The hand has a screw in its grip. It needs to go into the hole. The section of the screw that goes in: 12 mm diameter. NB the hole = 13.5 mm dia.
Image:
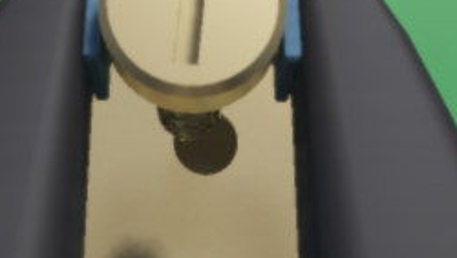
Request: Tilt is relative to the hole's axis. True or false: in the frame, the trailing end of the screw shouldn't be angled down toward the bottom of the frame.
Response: True

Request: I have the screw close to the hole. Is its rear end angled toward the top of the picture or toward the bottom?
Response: Bottom

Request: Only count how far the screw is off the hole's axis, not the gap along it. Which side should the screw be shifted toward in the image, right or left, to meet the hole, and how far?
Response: Right, 3 mm

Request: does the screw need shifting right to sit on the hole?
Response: yes

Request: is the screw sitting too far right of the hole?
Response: no
